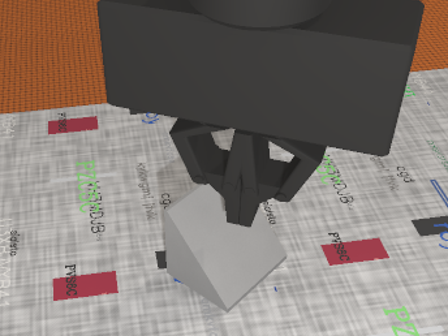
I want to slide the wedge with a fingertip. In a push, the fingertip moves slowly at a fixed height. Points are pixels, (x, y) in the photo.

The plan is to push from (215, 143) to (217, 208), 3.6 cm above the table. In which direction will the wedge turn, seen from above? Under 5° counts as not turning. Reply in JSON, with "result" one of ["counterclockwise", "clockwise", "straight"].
{"result": "clockwise"}
